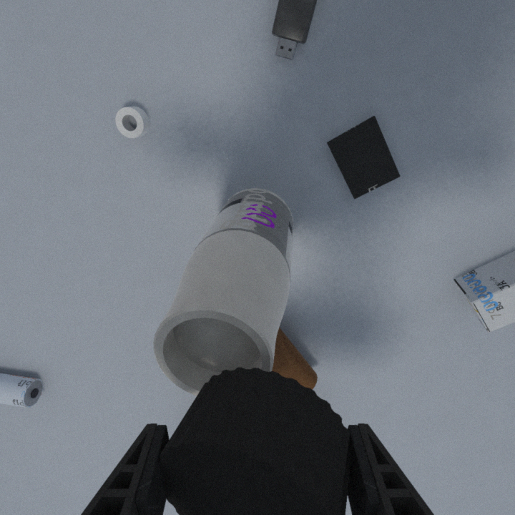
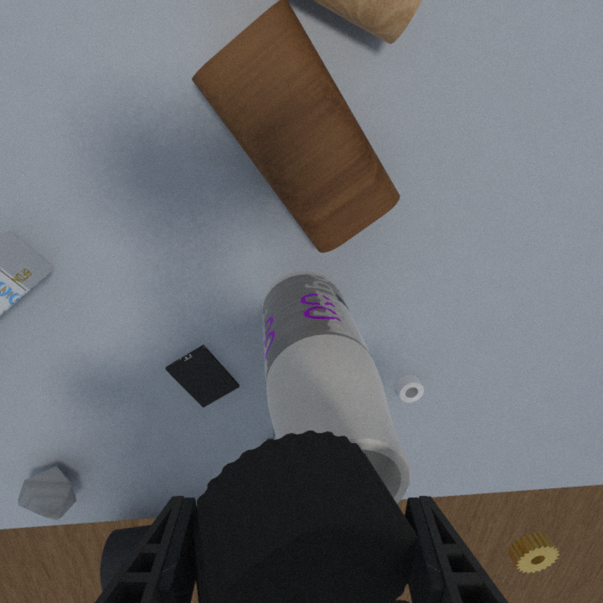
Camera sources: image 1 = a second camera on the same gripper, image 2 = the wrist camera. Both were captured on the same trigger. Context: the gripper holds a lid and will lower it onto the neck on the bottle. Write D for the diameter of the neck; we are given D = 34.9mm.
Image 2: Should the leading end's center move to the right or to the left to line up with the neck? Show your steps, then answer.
Leading end at (286, 504), neck at (349, 488)
Gap along the axis ≈ 11.4 mm
Pushed straight on, it lands at (282, 463)
Its miss has a component of 61.1 px to the left
Scale that way ≈ 3.84 px/mm
Offset = 61.1 / 3.84 = 15.9 mm
So: Right
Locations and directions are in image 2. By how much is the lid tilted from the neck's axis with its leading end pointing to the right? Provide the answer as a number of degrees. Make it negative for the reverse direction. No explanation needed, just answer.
-13
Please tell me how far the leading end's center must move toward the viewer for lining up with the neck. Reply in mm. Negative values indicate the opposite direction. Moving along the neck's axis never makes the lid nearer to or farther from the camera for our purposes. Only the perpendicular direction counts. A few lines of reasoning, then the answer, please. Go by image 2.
Image 2: leading end at (286, 504), neck at (349, 488)
Image 1: leading end at (270, 429), neck at (211, 358)
Let g be the gap along the axis, d the offset away from image 2's camera, and s the offset to the right in image 2
s ≈ -15.9 mm
In image 2 it looks -0.1 mm out along the axis: 0.8 g + 0.6 d + 0.05 s = -0.1
In image 1 it looks 12.4 mm out along the axis: 0.72 g - 0.63 d + 0.3 s = 12.4
Solving: g = 11.5 mm, d = -14.1 mm
So: -14.1
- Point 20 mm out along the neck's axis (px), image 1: (191, 420)
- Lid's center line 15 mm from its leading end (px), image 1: (250, 486)
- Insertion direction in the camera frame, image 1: [0.12, -0.45, 0.89]
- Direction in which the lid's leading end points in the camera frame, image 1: [0.34, -0.43, 0.84]
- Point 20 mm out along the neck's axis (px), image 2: (369, 565)
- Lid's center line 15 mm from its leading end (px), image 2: (310, 569)
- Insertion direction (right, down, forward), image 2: [-0.12, -0.44, 0.89]
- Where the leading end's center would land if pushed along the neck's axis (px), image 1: (273, 394)
